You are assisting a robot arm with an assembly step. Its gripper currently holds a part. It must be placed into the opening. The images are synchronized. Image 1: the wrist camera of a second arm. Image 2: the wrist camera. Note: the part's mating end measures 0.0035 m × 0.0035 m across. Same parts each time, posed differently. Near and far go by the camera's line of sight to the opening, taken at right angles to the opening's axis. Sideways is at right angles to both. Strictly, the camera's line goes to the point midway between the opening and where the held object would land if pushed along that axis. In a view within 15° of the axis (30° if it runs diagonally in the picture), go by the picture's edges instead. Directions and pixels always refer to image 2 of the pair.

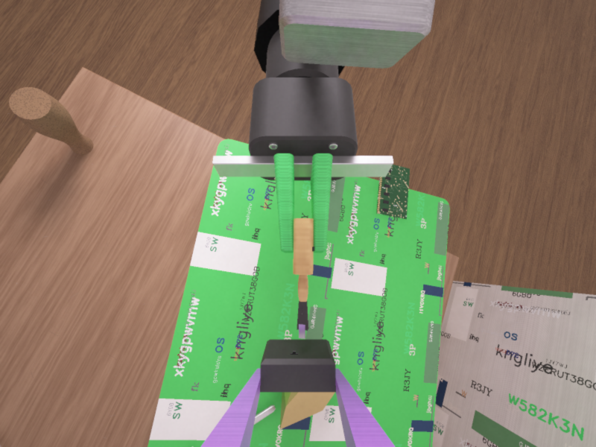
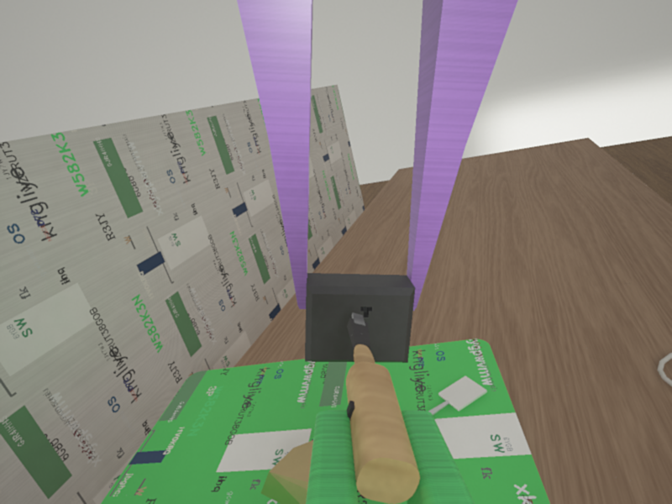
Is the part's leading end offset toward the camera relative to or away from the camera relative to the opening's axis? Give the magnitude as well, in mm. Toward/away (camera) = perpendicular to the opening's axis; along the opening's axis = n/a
3.0 mm toward
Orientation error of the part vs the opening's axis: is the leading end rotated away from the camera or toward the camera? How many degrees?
0°
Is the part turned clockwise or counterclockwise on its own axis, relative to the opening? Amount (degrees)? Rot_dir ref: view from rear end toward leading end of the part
15° clockwise
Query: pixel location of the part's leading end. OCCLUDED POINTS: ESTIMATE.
(356, 318)
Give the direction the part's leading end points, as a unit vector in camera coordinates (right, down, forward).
[-0.04, -0.27, 0.96]
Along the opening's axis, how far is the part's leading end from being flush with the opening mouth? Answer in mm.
9.1 mm

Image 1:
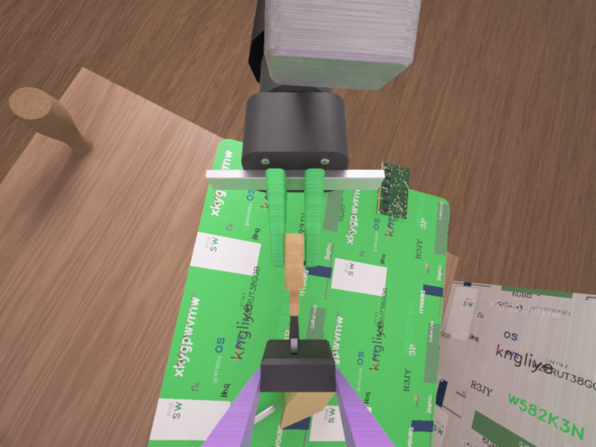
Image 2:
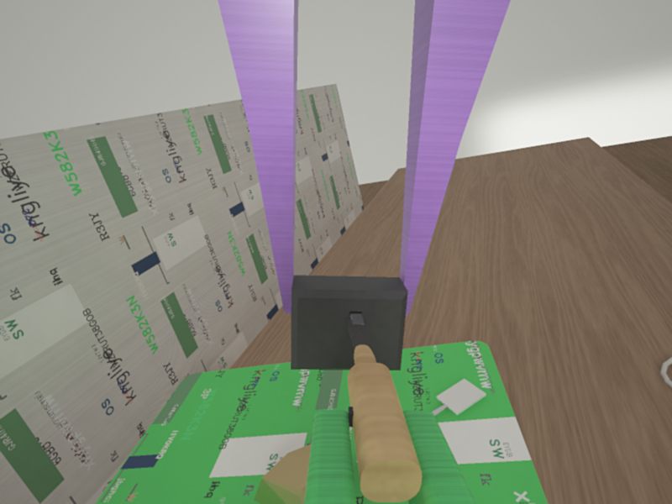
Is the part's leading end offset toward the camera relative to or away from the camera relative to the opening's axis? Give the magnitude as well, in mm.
0.0 mm
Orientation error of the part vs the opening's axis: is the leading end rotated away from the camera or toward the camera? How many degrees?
0°
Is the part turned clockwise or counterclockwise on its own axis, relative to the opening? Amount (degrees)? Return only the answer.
0°
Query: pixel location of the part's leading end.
(355, 318)
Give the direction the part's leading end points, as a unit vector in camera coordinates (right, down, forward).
[-0.04, -0.27, 0.96]
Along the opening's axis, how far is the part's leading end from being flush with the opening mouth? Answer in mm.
0.9 mm

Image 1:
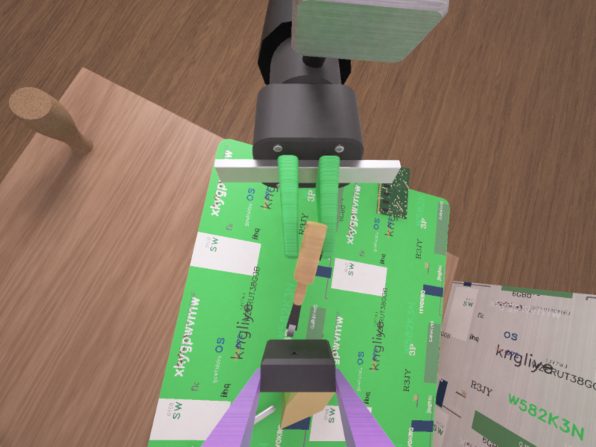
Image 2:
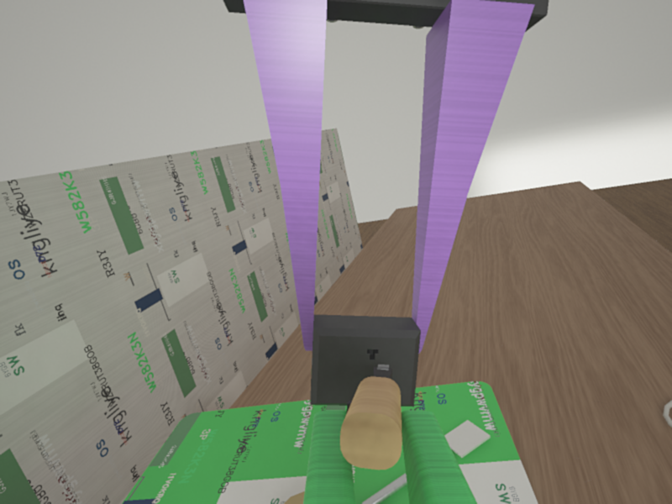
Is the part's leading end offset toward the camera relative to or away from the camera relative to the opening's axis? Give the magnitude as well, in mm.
1.7 mm away
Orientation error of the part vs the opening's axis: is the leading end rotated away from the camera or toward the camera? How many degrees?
19° away
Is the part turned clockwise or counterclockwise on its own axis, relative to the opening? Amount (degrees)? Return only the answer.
1° counterclockwise
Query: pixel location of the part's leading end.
(383, 369)
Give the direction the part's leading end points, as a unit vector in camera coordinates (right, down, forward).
[0.15, 0.11, 0.98]
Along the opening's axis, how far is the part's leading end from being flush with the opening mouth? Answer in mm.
9.4 mm

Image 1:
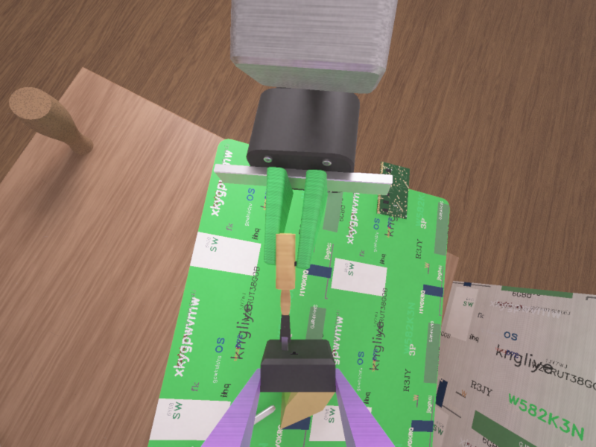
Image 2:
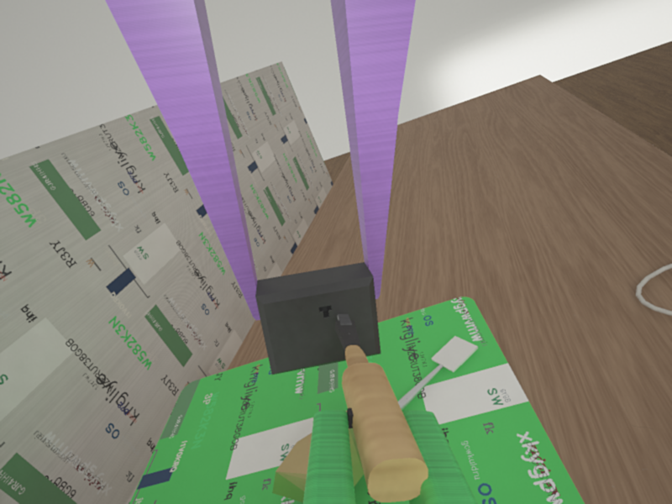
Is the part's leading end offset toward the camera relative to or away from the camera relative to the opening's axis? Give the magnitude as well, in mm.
3.8 mm away
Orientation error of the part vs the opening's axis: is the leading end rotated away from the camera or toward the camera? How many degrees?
3° away
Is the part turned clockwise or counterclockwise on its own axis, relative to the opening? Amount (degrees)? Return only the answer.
9° clockwise
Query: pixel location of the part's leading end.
(342, 318)
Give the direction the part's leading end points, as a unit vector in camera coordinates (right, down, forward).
[-0.13, -0.27, 0.95]
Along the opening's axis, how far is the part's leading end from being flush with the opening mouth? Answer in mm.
0.8 mm

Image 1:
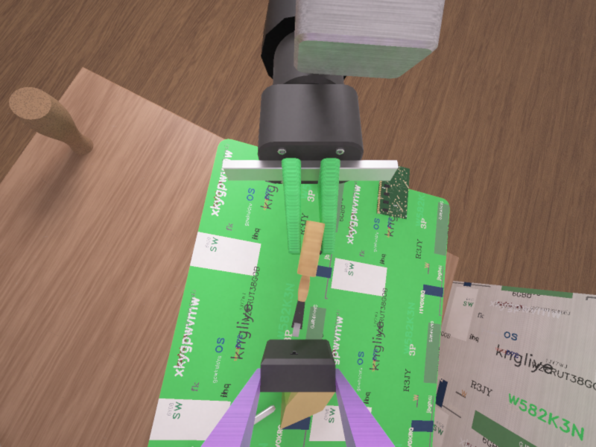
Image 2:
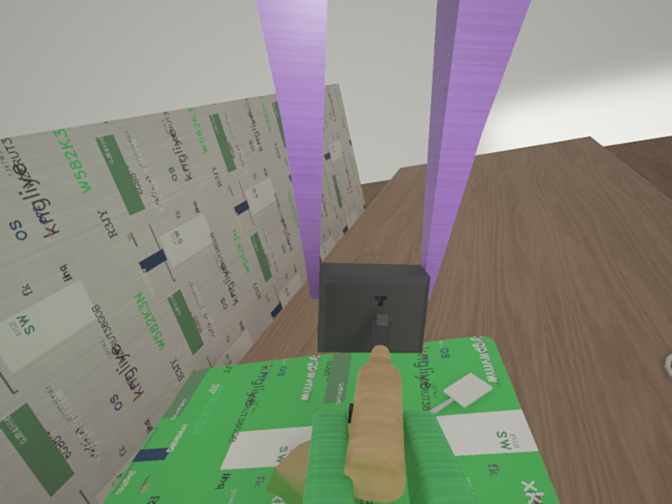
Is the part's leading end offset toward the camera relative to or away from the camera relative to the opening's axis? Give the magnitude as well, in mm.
2.3 mm away
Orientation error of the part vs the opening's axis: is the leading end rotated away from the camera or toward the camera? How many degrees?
4° away
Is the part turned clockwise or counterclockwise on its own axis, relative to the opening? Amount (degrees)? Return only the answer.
0°
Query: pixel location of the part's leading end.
(382, 319)
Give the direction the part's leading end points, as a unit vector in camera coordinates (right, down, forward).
[0.14, -0.27, 0.95]
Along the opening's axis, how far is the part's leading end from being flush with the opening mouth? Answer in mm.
8.4 mm

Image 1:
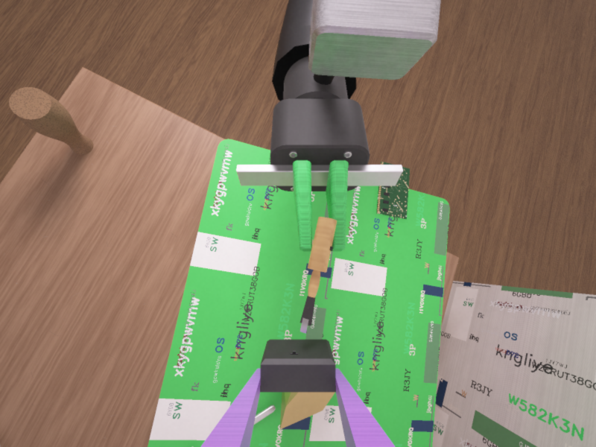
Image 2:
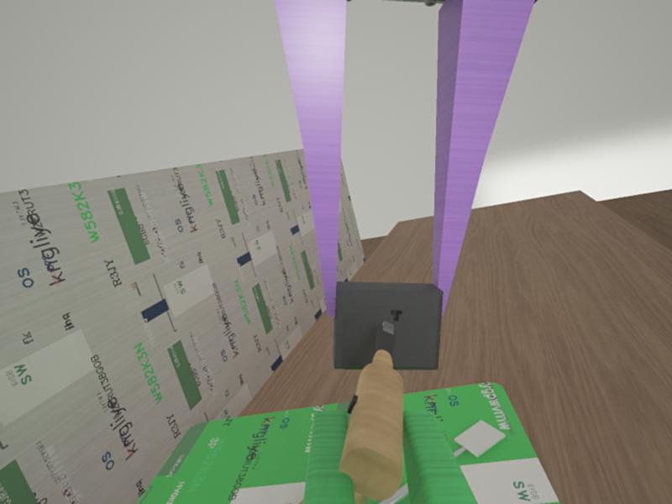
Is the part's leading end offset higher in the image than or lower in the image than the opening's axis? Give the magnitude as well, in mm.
0.5 mm lower
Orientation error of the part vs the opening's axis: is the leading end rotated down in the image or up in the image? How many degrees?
5° up
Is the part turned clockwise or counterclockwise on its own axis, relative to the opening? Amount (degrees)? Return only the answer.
21° clockwise
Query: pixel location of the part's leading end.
(386, 327)
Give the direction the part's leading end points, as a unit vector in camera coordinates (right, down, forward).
[0.17, -0.21, 0.96]
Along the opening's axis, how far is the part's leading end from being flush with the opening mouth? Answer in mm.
11.1 mm
